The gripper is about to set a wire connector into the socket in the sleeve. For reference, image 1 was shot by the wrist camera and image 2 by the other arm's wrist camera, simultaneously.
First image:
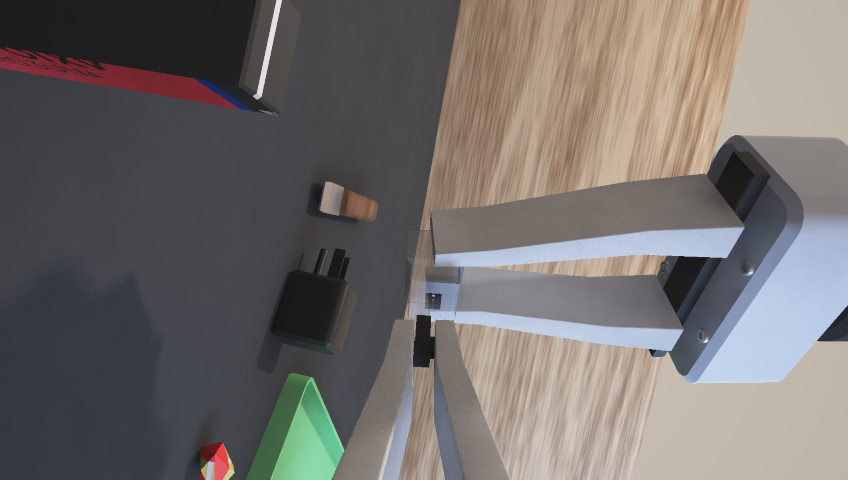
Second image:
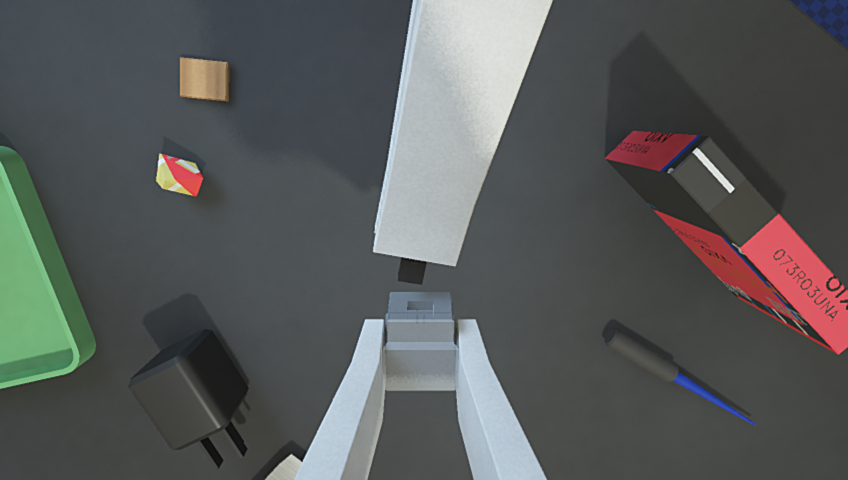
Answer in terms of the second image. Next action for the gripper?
Swing the wire connector's tail end 11 degrees to the left, pivoting on its tip. Shift the wire connector 0.003 m to the right and 0.003 m nearer to the camera. Then slide it straight in.
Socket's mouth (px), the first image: [433, 301]
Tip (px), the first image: [423, 323]
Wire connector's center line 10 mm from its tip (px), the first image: [422, 344]
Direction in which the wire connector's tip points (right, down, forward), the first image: [0.04, -0.52, 0.85]
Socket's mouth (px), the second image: [420, 305]
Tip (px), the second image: [409, 279]
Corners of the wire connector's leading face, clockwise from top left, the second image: [397, 274], [421, 278], [421, 285], [397, 281]
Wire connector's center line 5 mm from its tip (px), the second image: [412, 264]
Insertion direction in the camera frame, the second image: [0.00, 0.91, 0.42]
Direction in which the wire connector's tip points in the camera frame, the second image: [-0.18, 0.90, 0.40]
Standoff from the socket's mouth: 0.007 m
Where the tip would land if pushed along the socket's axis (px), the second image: [409, 300]
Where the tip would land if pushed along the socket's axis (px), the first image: [423, 307]
